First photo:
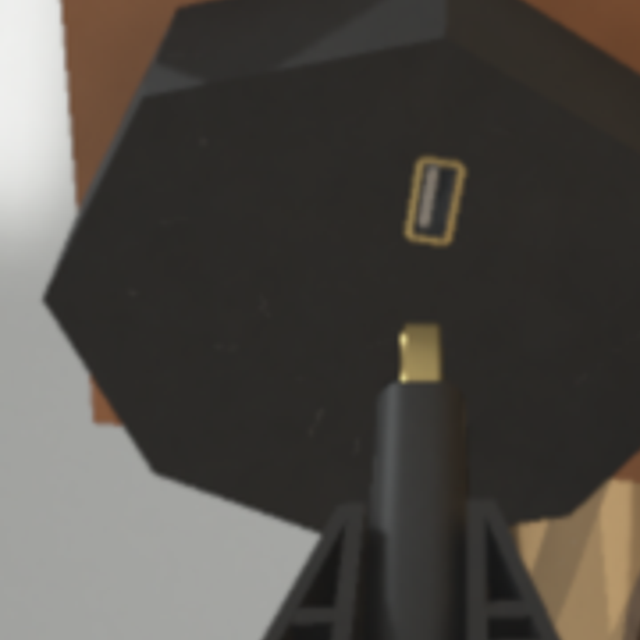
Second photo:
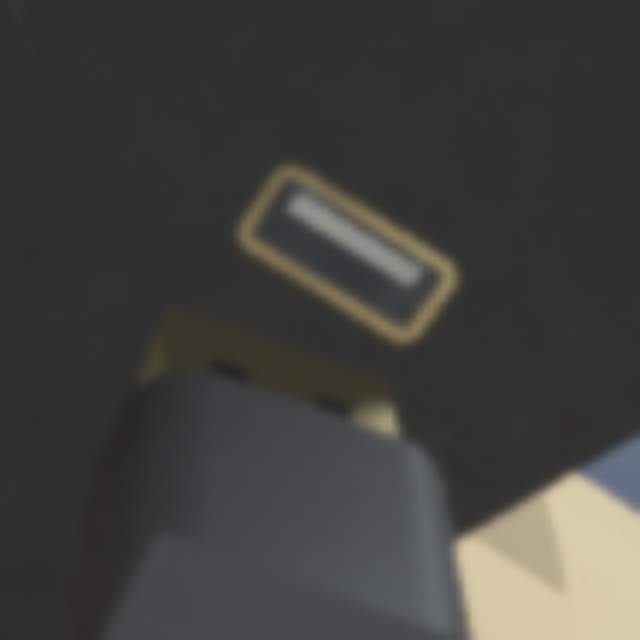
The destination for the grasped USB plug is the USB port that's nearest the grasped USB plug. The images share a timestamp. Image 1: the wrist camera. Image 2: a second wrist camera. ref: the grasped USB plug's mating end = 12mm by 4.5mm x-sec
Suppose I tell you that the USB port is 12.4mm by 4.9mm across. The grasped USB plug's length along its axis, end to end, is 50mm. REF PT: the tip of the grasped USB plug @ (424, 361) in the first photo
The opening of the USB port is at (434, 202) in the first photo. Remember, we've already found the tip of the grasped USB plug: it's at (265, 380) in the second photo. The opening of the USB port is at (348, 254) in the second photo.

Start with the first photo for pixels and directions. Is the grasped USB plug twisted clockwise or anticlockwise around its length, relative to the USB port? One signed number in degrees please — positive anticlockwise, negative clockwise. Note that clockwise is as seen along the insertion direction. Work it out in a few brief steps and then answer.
Across its tip, its midline runs from (406, 362) to (442, 361)
Matched to the USB port, that would run from (407, 359) to (442, 364)
So it's rolled about 12° anticlockwise
Answer: 12
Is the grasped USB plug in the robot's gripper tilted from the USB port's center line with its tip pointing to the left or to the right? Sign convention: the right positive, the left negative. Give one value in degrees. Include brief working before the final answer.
Tip at (424, 361)
30 mm back along its center line: (421, 542)
If it were straight, that would be at (417, 552)
The difference has a component of 4.0 px to the right
At about 9.43 px/mm, that's 4.0 / 9.43 = 0.4 mm
Its rear end leans asin(0.4 / 30) = 1° that way, so its tip points to the left
Answer: -1
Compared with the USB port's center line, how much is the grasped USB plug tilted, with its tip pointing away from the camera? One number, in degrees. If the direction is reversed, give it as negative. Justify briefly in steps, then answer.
If it were straight, the grasped USB plug would be seen about 43° from end-on
It's seen about 40° from end-on
Its rear end leans 43 - 40 = 3° nearer to the camera, so its tip points further from the camera
Answer: 3
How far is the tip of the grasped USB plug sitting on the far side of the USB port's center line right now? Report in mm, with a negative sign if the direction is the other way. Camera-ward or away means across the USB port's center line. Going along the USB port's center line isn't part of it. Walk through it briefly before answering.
The first photo: tip at (424, 361), USB port at (434, 202)
The second photo: tip at (265, 380), USB port at (348, 254)
Let g be the gap along the axis, d the offset away from the first photo's camera, and s the offset to the right in the first photo
s ≈ -0.5 mm
In the first photo it looks 19.9 mm out along the axis: 0.57 g + 0.82 d = 19.9
In the second photo it looks 6.3 mm out along the axis: 0.33 g - 0.43 d + 0.84 s = 6.3
Solving: g = 27.3 mm, d = 5.3 mm
Answer: 5.3
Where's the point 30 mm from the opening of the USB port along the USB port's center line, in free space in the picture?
(429, 345)
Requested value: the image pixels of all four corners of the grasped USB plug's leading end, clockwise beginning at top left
(403, 324), (440, 323), (445, 396), (410, 398)
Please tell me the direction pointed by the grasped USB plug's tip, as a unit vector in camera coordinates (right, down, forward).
[-0.06, -0.66, 0.75]
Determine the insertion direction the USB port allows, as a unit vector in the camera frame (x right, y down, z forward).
[-0.04, -0.70, 0.72]
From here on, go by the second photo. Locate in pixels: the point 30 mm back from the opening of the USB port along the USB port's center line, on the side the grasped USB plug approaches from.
(350, 451)
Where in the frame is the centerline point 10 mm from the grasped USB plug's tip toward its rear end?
(266, 473)
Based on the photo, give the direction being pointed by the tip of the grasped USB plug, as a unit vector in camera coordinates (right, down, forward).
[0.01, -0.55, 0.83]
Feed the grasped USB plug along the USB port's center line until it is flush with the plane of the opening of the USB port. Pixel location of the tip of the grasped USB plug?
(281, 214)
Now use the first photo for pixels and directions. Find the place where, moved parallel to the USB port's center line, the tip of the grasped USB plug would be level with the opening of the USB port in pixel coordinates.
(429, 231)
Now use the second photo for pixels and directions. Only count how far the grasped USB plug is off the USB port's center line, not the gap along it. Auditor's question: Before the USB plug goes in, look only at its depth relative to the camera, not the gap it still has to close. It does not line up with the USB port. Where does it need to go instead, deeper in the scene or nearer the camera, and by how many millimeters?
Deeper in the scene, 2.5 mm
